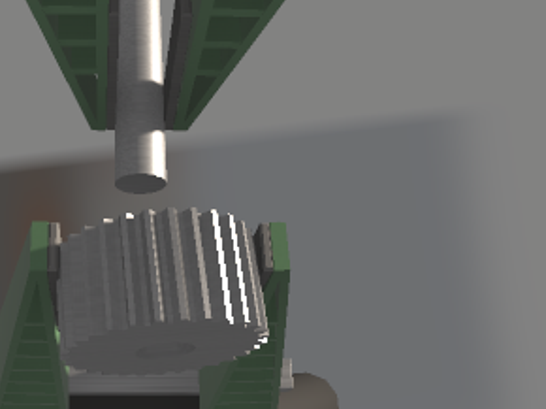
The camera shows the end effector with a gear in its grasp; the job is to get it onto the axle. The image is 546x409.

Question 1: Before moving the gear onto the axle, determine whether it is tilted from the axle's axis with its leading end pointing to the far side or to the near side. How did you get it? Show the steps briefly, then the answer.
If it were straight, the gear would be seen about 72° from end-on
It's seen about 68° from end-on
Its back end leans 72 - 68 = 4° to the near side, so its leading end points to the far side
Final answer: far side

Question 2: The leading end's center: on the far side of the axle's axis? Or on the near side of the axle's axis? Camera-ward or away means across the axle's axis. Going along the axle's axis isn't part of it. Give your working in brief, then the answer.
Leading end at (154, 251), axle at (140, 184)
Gap along the axis ≈ 16.5 mm
Pushed straight on, it lands at (152, 176)
Its miss has a component of 7.1 px to the near side
Scale that way ≈ 1.87 px/mm
Offset = 7.1 / 1.87 = 3.8 mm
Final answer: near side

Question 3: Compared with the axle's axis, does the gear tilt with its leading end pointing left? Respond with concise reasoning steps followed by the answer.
Leading end at (154, 251)
20 mm back along its center line: (164, 346)
If it were straight, that would be at (155, 348)
The difference has a component of 8.5 px right
At about 5.16 px/mm, that's 8.5 / 5.16 = 1.6 mm
Its back end leans asin(1.6 / 20) = 5° that way, so its leading end points left
Final answer: yes
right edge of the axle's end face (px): (166, 183)
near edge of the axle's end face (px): (140, 173)
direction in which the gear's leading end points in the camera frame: [-0.07, -0.87, 0.48]
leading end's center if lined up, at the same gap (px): (141, 257)
